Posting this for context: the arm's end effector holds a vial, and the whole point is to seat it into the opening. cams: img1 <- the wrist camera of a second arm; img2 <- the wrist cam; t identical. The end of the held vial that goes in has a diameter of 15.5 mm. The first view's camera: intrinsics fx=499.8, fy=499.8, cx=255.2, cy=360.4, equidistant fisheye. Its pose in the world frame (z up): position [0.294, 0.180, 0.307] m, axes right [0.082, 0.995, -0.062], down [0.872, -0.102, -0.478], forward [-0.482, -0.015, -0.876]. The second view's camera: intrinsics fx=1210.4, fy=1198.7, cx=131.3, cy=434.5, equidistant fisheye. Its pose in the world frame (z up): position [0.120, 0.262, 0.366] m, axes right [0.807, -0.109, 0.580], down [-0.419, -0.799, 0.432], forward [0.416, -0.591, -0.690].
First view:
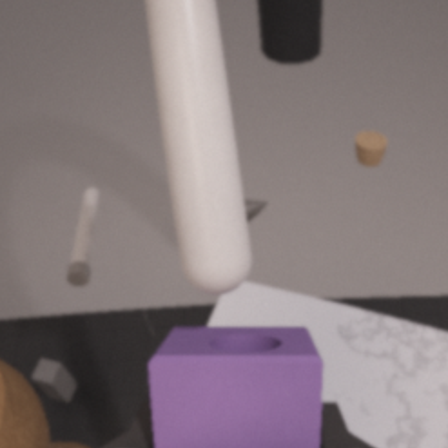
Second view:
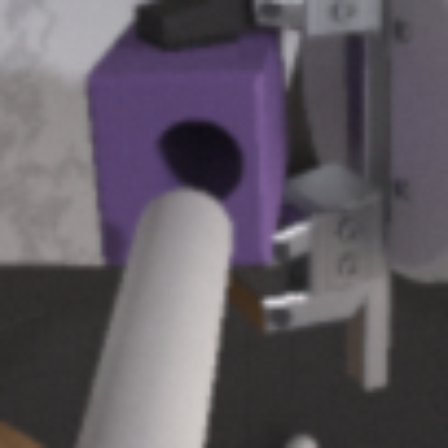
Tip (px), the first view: (221, 293)
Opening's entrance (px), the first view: (245, 342)
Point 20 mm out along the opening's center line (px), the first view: (245, 254)
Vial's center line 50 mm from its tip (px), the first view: (190, 74)
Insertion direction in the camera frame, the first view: [0.00, 0.96, 0.28]
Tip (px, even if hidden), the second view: (188, 214)
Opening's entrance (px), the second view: (197, 163)
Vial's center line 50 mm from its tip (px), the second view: (152, 390)
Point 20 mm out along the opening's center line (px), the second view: (182, 202)
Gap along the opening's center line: 11 mm
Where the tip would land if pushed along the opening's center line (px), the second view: (196, 192)
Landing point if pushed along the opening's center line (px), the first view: (222, 342)

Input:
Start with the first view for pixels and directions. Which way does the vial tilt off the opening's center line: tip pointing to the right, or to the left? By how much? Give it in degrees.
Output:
Right, 7.6°

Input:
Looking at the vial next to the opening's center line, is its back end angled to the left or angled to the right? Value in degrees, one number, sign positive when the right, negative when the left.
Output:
-7.6

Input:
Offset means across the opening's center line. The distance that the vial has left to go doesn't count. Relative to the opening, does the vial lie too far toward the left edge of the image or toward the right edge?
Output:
It lies too far toward the left edge.

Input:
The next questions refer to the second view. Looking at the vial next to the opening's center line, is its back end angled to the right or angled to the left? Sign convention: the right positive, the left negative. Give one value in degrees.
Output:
3.8

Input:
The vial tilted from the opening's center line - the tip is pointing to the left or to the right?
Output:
Left

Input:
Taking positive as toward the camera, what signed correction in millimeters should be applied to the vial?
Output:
+5 mm
